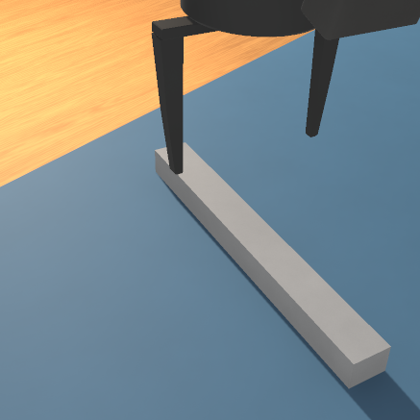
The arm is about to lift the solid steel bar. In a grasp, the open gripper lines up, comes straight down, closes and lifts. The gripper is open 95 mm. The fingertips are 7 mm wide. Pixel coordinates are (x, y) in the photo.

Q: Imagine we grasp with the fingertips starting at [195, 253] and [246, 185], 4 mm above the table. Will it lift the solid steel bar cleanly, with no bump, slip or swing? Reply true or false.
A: false
